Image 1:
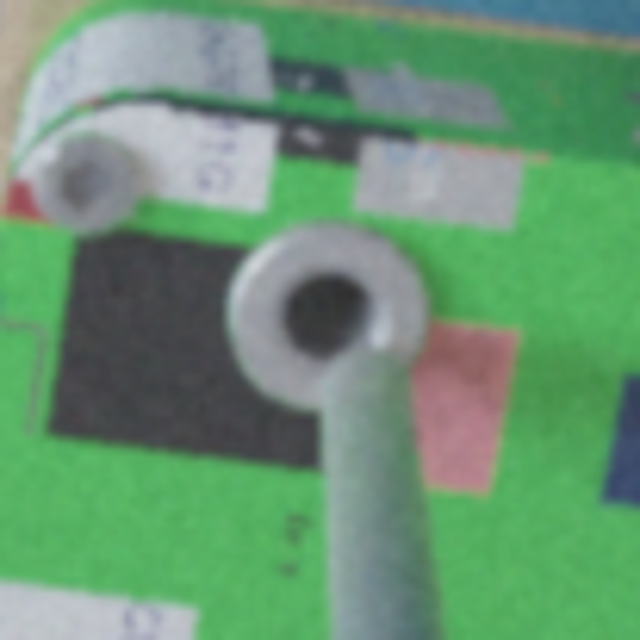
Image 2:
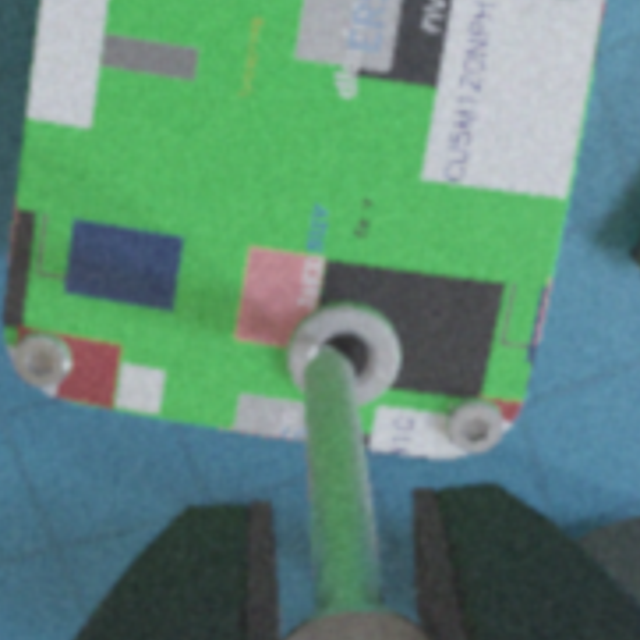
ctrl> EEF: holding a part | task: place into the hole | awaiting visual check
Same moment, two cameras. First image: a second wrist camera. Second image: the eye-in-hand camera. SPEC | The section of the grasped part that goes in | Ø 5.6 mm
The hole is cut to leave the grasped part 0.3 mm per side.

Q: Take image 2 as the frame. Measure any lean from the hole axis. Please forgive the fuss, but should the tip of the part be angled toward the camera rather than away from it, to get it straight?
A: Yes

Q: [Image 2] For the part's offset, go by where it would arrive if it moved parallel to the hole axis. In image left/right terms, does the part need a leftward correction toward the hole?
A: No

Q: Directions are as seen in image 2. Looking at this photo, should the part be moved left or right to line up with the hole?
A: It should be moved right.

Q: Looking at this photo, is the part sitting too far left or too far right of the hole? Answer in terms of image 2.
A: It's sitting too far left.

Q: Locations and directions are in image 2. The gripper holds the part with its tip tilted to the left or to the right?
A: The tip is tilted to the left.

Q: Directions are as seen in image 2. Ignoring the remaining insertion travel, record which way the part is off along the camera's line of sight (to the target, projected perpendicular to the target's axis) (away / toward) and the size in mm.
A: Toward, 1.6 mm
